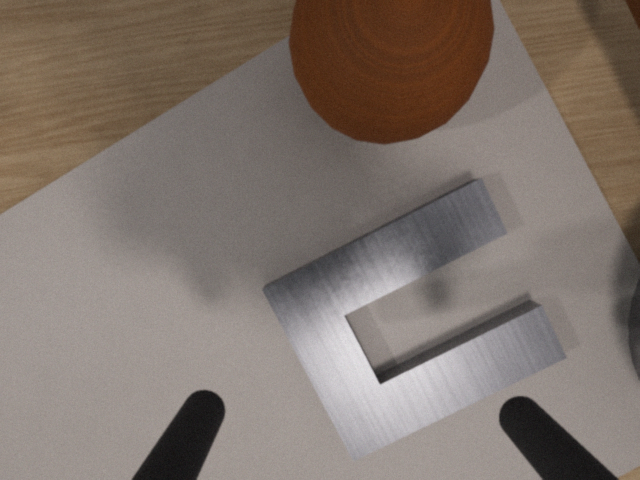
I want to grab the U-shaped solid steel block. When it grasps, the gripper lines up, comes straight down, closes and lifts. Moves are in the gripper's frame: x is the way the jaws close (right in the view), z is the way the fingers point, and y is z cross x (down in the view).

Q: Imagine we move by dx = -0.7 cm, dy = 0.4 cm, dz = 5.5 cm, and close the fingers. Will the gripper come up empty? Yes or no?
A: Yes
